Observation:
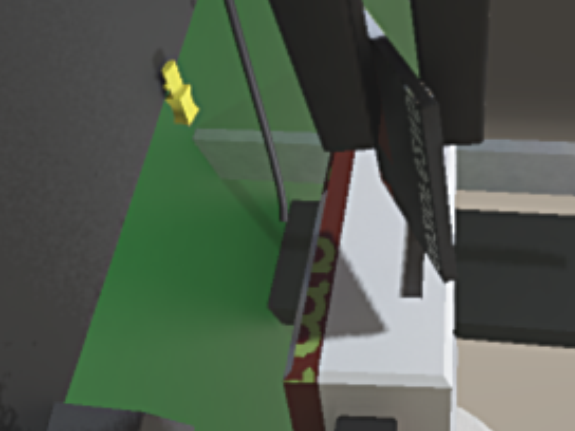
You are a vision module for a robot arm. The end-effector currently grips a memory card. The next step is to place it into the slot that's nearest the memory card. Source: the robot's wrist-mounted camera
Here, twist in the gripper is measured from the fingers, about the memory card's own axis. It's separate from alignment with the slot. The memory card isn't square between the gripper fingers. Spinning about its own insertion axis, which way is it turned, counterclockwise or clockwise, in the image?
counterclockwise
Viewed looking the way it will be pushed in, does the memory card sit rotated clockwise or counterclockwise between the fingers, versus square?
counterclockwise
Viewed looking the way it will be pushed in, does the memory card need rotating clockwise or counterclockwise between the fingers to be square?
clockwise
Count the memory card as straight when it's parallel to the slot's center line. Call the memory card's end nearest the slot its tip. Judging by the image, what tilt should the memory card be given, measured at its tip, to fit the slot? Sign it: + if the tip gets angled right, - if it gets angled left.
-5.9°
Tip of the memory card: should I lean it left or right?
Left.
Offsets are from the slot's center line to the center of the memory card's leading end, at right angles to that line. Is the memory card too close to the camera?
Yes.
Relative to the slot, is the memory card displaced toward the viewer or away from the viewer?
Toward the viewer
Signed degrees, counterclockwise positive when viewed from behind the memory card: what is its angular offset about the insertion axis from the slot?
+26.4
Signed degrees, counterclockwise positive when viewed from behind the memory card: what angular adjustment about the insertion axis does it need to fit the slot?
-26.4
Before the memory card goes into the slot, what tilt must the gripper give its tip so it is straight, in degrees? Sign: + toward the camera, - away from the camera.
+4.8°
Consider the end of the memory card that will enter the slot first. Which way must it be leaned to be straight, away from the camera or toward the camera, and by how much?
Toward the camera, 4.8°
